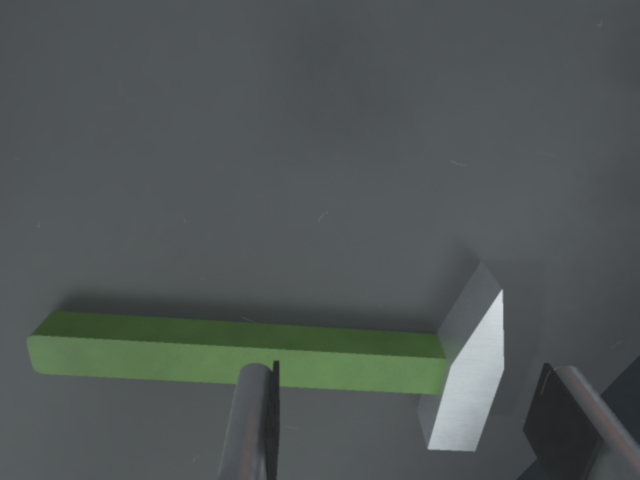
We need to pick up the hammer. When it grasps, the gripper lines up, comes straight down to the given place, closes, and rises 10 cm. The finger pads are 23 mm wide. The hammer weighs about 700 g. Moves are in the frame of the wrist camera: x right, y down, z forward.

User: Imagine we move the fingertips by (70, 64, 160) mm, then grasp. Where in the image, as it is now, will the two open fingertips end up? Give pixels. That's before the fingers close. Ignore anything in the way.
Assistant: (418, 408) and (521, 409)

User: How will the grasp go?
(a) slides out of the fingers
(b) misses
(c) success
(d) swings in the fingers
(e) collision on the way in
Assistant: c

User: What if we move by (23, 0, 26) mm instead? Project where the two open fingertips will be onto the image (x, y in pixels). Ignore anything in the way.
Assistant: (362, 366) and (566, 368)

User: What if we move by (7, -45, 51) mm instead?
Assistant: (311, 223) and (484, 227)

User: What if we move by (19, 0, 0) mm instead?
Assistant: (355, 395) and (606, 397)

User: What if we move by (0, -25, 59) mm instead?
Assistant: (293, 276) and (459, 278)
